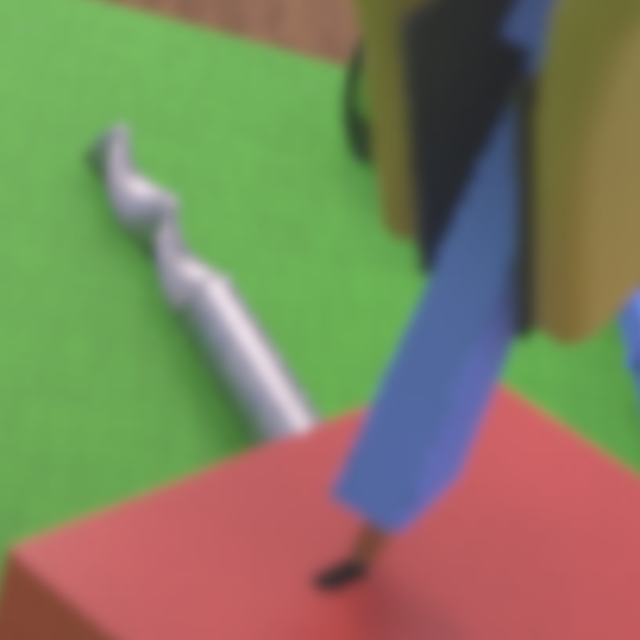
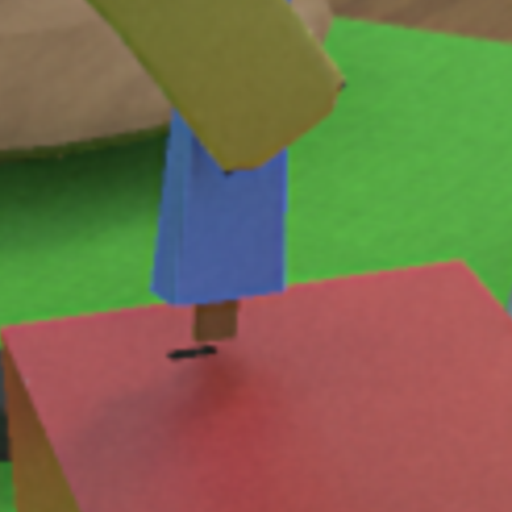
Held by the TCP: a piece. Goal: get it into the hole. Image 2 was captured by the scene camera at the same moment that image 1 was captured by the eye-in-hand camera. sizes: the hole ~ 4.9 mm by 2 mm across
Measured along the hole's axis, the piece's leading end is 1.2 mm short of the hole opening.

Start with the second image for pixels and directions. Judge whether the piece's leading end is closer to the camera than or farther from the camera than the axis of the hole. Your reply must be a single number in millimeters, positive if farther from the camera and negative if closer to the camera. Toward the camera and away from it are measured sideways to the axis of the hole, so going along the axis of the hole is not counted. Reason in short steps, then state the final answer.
The second image: leading end at (214, 338), hole at (192, 352)
The first image: leading end at (369, 550), hole at (341, 575)
Let g be the gap along the axis, d the offset away from the second image's camera, and s the offset to the right in the second image
s ≈ 2.1 mm
In the second image it looks 1.2 mm out along the axis: 0.91 g + 0.42 d = 1.2
In the first image it looks 1.1 mm across the axis (right is positive): -0.76 d + 0.65 s = 1.1
Solving: g = 1.2 mm, d = 0.3 mm
=> 0.3

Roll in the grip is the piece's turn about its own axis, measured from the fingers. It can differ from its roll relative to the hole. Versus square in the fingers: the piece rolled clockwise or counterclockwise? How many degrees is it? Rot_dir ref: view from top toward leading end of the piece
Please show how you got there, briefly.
Across its leading end, its midline runs from (192, 341) to (235, 335)
Square in the fingers, that would run from (190, 338) to (237, 337)
So it's rolled about 15° counterclockwise
=> counterclockwise, 15°

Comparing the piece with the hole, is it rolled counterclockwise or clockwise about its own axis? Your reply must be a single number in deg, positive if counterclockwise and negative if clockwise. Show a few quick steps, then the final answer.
Across its leading end, its midline runs from (192, 341) to (235, 335)
Matched to the hole, that would run from (190, 338) to (237, 337)
So it's rolled about 15° counterclockwise
=> 15

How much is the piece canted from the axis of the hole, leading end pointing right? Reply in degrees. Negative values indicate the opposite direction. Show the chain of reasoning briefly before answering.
Leading end at (214, 338)
10 mm back along its center line: (221, 237)
If it were straight, that would be at (208, 238)
The difference has a component of 13.0 px right
At about 10.93 px/mm, that's 13.0 / 10.93 = 1.2 mm
Its top leans asin(1.2 / 10) = 7° that way, so its leading end points left
=> -7
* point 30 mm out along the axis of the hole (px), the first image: (500, 144)
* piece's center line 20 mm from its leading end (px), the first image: (491, 266)
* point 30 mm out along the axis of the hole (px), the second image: (174, 46)
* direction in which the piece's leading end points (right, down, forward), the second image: [-0.07, 0.92, 0.38]
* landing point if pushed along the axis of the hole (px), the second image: (214, 349)
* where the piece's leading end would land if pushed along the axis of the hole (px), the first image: (363, 565)

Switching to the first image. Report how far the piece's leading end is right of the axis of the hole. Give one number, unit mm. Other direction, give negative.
1.1
